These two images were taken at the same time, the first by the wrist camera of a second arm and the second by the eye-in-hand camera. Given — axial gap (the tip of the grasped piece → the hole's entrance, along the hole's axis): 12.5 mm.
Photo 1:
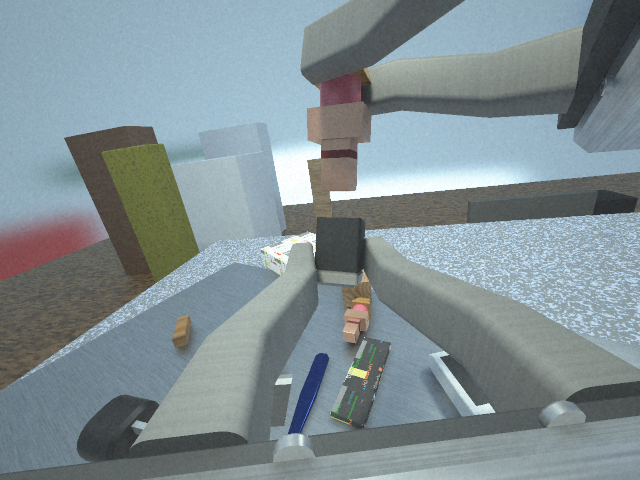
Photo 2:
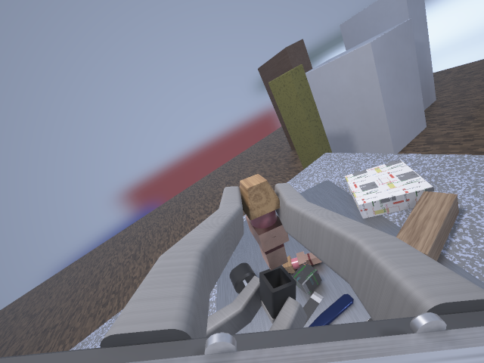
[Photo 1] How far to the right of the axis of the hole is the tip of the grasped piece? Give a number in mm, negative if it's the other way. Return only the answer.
-2.0

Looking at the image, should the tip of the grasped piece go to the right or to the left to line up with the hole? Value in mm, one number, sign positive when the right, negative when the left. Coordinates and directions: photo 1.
2.0

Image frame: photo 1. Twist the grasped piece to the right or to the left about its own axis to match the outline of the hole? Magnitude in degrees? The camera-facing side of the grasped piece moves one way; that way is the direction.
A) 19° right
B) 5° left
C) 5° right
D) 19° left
C

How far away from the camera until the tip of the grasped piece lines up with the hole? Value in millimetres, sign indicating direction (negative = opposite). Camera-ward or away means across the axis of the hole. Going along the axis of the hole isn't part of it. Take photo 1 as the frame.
-0.3

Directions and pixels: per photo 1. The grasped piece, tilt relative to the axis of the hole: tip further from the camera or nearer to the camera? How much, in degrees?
further, 13°

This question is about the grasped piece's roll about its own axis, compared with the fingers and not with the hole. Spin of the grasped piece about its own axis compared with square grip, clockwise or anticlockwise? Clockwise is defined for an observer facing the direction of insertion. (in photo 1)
anticlockwise

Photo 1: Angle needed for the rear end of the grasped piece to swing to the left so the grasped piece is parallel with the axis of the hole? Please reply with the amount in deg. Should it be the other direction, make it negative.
-2

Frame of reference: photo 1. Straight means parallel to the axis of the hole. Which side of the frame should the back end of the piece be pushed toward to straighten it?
Right
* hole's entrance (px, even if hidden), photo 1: (342, 219)
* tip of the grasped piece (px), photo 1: (339, 190)
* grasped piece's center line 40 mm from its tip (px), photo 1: (340, 88)
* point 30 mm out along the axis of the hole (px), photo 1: (346, 150)
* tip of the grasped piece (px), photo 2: (275, 259)
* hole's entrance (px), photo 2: (277, 277)
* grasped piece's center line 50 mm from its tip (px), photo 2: (256, 193)
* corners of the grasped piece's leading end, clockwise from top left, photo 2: (263, 257), (278, 250), (287, 262), (271, 270)
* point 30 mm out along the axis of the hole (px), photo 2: (276, 237)
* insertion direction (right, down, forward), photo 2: [0.06, 0.95, 0.30]
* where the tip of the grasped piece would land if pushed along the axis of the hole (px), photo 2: (275, 275)
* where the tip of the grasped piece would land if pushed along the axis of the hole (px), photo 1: (337, 219)
